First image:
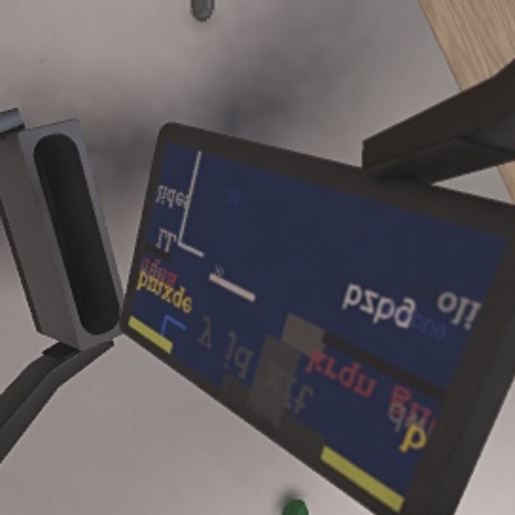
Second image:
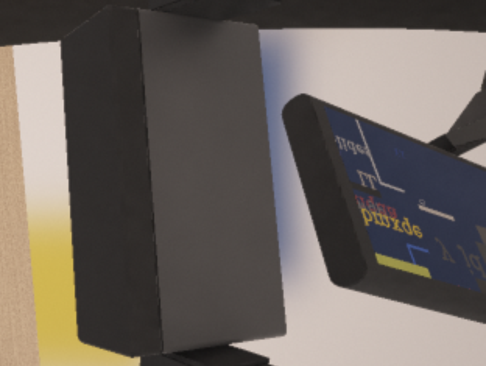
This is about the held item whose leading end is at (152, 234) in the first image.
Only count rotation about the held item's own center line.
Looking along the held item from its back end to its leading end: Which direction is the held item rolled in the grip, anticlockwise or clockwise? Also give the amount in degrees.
anticlockwise, 2 degrees
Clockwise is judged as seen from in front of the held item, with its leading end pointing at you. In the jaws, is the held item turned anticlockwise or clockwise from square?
clockwise
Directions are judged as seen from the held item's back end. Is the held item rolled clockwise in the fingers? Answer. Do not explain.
no
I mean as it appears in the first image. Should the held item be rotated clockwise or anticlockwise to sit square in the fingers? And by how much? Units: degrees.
clockwise, 2 degrees
